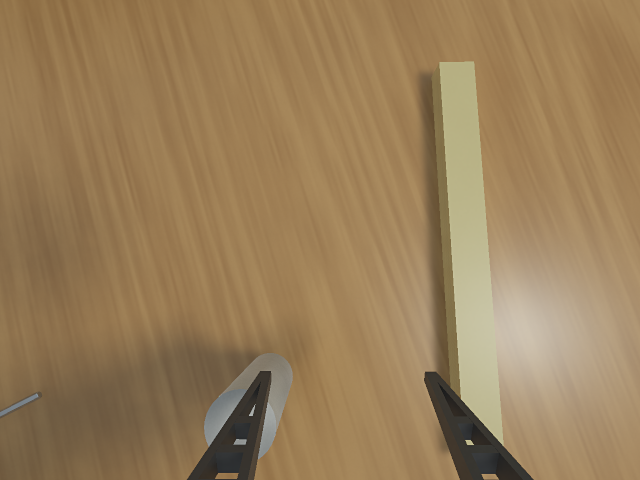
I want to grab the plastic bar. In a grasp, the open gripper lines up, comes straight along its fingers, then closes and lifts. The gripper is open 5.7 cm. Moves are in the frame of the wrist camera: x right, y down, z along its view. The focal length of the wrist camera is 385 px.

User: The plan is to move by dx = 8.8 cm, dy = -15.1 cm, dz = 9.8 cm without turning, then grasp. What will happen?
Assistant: It's held firmly, and lifts cleanly.

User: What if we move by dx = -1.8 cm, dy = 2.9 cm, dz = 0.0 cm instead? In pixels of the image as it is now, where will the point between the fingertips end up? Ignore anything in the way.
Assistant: (298, 454)

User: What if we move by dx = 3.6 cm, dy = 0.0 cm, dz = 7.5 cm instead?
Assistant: (401, 329)

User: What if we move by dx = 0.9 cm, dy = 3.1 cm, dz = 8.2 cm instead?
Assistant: (353, 379)

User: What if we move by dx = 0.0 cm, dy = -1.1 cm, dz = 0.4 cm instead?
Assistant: (347, 342)

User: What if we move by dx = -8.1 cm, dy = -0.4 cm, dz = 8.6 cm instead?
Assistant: (201, 317)

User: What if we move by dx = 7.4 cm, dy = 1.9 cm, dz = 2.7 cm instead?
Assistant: (510, 396)

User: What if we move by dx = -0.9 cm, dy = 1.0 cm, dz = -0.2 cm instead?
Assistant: (322, 404)

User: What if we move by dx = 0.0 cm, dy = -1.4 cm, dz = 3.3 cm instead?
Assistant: (342, 318)
